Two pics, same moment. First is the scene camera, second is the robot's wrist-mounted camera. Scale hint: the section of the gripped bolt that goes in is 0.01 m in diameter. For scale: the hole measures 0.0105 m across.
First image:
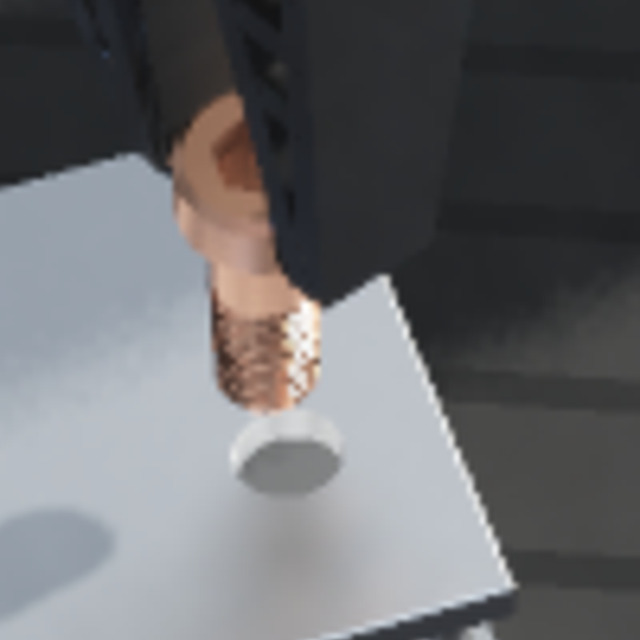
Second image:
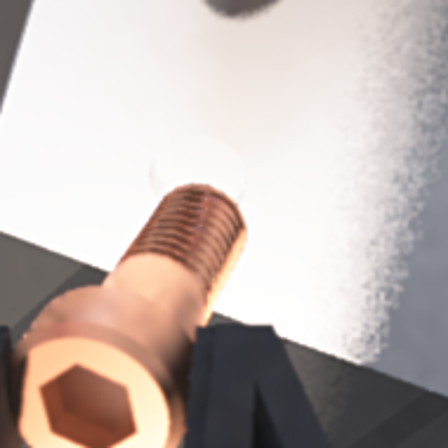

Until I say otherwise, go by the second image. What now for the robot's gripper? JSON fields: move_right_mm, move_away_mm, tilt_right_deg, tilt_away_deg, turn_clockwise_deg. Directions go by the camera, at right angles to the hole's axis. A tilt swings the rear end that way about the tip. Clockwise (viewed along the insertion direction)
{"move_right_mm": -1.8, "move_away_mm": 0.6, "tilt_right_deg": 8, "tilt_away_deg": -1, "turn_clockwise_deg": 0}
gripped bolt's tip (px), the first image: x=266, y=369
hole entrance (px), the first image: x=288, y=452
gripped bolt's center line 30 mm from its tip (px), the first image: x=261, y=184
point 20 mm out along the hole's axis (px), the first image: x=271, y=312
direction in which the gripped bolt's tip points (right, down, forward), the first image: [0.00, 0.59, 0.81]
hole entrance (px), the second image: x=197, y=179
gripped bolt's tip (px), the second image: x=202, y=225
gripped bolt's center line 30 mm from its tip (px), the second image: x=106, y=381
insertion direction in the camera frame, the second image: [0.08, -0.57, 0.82]
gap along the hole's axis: 10.4 mm
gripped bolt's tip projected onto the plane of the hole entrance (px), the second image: x=215, y=179
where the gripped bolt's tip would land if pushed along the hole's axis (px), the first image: x=275, y=441
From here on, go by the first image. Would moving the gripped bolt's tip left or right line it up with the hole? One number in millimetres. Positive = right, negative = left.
1.0
